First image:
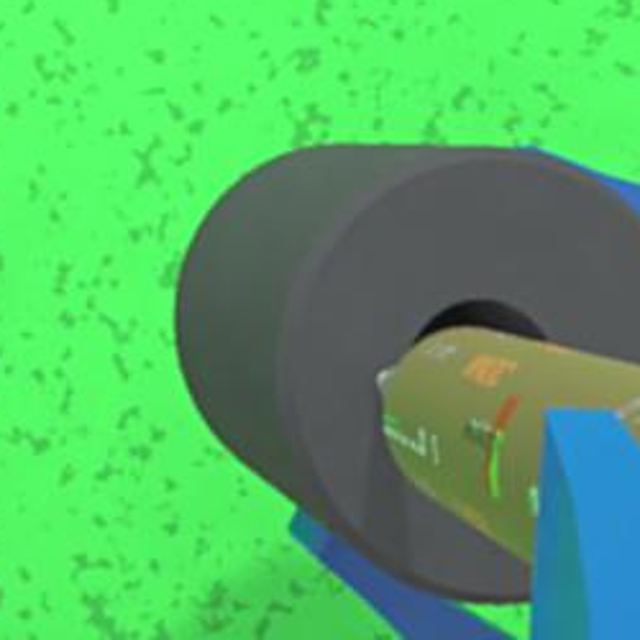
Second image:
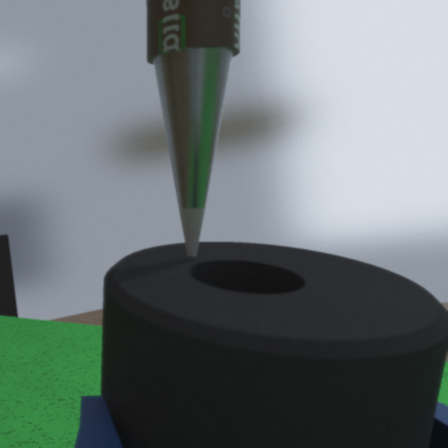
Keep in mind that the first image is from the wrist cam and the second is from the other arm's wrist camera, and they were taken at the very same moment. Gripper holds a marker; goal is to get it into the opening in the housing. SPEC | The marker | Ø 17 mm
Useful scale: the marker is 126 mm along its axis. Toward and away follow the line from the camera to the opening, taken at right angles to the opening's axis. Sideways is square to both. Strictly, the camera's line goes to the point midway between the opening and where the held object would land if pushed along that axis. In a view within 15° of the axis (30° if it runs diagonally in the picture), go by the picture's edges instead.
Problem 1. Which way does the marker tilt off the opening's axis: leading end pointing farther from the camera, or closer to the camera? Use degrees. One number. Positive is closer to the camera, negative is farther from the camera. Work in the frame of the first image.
-8

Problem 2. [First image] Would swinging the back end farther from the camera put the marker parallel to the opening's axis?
yes

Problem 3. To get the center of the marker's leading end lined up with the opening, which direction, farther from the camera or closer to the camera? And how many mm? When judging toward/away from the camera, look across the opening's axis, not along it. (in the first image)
11.7 mm farther

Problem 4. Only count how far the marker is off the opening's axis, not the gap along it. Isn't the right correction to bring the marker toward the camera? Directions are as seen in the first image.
No
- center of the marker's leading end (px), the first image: [384, 380]
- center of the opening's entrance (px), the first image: [482, 381]
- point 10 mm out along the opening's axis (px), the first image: [517, 393]
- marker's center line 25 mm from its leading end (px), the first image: [436, 403]
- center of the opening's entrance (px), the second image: [244, 275]
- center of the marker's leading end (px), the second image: [191, 255]
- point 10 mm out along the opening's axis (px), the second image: [250, 221]
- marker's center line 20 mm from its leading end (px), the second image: [192, 154]
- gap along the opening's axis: 0.7 mm
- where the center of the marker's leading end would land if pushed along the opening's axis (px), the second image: [191, 259]
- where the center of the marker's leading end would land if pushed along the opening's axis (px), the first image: [382, 379]

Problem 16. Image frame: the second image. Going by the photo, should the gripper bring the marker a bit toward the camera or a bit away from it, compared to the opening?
A bit toward the camera, 7.8 mm.

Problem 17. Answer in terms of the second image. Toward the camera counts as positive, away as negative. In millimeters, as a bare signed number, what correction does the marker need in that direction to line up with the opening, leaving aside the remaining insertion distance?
7.8
